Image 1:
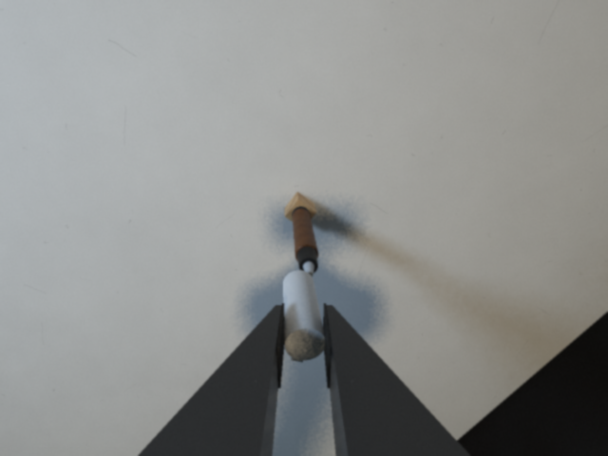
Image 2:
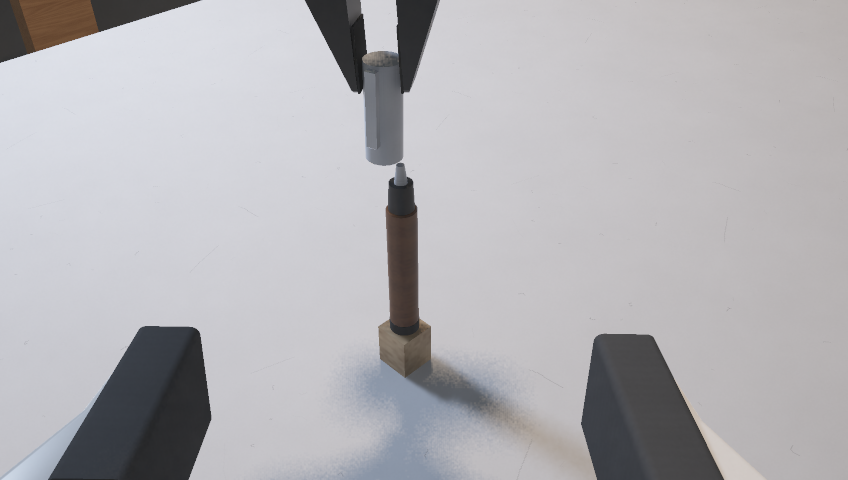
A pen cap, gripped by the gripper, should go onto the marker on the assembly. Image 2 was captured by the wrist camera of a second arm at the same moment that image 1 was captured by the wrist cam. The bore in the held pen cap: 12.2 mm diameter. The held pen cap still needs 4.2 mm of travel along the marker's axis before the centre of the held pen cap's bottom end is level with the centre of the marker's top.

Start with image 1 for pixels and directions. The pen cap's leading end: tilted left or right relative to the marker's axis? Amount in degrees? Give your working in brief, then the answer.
Leading end at (298, 283)
30 mm back along its center line: (303, 327)
If it were straight, that would be at (301, 327)
The difference has a component of 1.6 px right
At about 2.69 px/mm, that's 1.6 / 2.69 = 0.6 mm
Its back end leans asin(0.6 / 30) = 1° that way, so its leading end points left
So: left, 1°
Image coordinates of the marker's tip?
(309, 274)
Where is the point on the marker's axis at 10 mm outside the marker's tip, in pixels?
(311, 286)
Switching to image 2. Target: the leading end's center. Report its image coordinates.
(384, 156)
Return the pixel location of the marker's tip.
(400, 164)
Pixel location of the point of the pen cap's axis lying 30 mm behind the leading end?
(383, 82)
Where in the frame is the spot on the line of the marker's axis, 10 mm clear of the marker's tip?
(399, 141)
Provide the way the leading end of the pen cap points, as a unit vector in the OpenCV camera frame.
[-0.02, 0.81, 0.59]
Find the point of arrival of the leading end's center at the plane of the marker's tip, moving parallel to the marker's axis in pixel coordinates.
(384, 166)
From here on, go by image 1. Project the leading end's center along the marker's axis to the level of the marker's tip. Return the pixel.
(297, 278)
